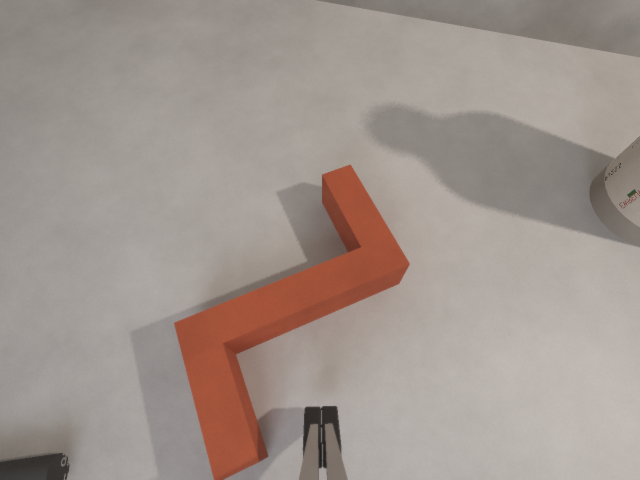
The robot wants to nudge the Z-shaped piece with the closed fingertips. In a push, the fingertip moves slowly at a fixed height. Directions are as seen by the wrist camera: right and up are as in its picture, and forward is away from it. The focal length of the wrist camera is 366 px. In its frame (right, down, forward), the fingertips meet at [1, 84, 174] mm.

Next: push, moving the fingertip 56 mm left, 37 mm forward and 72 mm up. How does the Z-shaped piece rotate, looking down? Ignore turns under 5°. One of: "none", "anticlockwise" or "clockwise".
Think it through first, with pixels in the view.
The push goes from [321, 415] to [224, 260].
In the view, it goes mostly up.
The center of mass is at [298, 301].
The push's line passes left of the center of mass.
Pushing up, left of the center of mass, turns it clockwise.
Answer: clockwise

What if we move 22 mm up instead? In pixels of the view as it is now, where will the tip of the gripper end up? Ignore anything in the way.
[321, 368]

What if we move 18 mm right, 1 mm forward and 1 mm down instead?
[358, 415]

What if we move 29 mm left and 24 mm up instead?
[260, 365]
